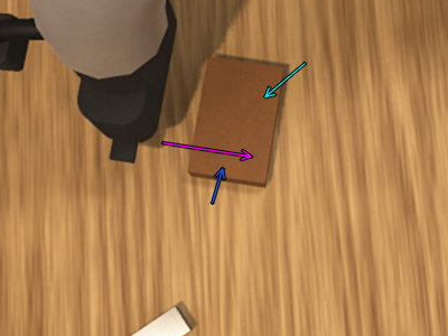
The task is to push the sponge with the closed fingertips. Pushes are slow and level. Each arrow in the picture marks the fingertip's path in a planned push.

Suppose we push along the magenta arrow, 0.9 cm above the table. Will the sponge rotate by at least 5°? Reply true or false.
true

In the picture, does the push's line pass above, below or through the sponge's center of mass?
Below it

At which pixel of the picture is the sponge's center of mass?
(236, 122)

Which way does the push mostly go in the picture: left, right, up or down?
right
